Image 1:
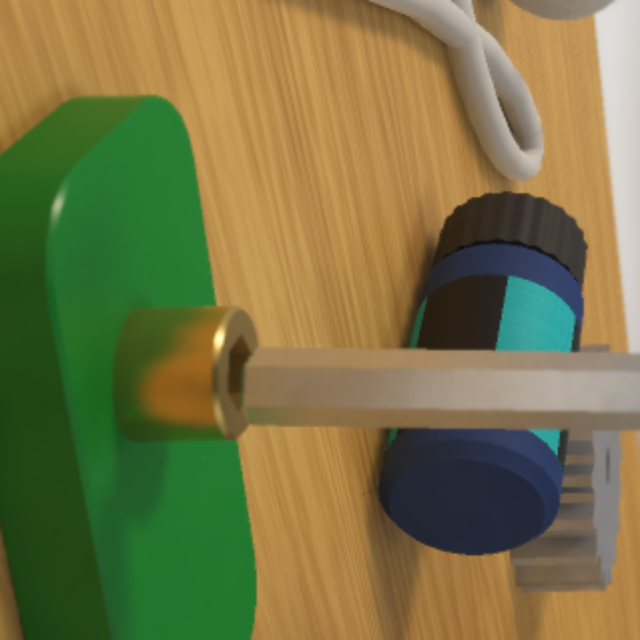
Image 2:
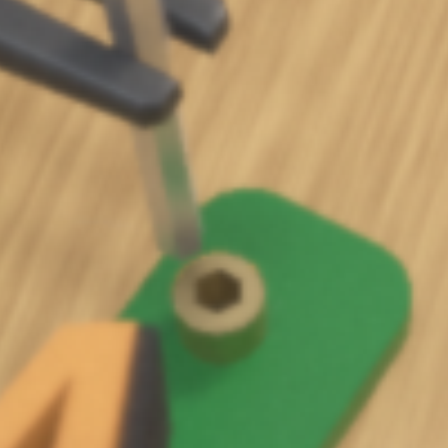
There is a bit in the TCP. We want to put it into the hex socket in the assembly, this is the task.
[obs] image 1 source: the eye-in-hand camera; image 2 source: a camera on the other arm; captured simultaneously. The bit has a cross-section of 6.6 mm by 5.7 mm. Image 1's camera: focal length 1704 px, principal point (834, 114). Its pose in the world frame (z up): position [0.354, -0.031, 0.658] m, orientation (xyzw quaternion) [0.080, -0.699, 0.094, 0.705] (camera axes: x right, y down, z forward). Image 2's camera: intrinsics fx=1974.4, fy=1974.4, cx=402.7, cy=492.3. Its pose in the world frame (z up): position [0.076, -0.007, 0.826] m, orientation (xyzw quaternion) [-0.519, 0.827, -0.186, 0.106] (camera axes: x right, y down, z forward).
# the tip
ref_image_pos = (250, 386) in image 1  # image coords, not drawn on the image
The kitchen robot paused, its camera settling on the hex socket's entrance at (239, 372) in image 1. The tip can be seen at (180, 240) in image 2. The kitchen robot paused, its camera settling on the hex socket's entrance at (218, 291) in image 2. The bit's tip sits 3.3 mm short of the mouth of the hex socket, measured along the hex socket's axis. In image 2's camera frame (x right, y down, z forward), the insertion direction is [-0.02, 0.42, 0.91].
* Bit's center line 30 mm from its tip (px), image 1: (604, 391)
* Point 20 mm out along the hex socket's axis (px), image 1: (464, 367)
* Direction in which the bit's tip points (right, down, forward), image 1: [-1.00, -0.02, -0.04]
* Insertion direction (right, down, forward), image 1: [-1.00, 0.02, -0.01]
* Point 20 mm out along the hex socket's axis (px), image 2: (207, 205)
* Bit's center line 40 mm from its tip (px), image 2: (144, 60)
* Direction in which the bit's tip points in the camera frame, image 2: [-0.01, 0.37, 0.93]
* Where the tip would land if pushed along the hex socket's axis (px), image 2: (182, 254)
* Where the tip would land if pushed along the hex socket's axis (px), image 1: (210, 387)
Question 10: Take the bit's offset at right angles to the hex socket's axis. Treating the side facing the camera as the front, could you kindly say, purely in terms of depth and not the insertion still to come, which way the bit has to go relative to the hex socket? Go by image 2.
Toward the front
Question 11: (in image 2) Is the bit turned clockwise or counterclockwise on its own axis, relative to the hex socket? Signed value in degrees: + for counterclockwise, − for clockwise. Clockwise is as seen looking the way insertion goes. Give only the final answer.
1
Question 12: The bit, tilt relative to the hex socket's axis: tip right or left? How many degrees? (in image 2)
Right, 1°
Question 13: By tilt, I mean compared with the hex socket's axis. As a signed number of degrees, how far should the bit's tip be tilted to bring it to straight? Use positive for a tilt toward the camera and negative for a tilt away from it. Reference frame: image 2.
+3°
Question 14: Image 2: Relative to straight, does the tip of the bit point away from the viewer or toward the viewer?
away
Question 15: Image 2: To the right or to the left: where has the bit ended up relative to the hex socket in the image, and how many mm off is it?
To the left, 3.8 mm
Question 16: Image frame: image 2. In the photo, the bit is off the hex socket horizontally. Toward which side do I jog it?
The right side
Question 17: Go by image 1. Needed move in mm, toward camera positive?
-7.2 mm
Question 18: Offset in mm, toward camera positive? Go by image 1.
7.2 mm
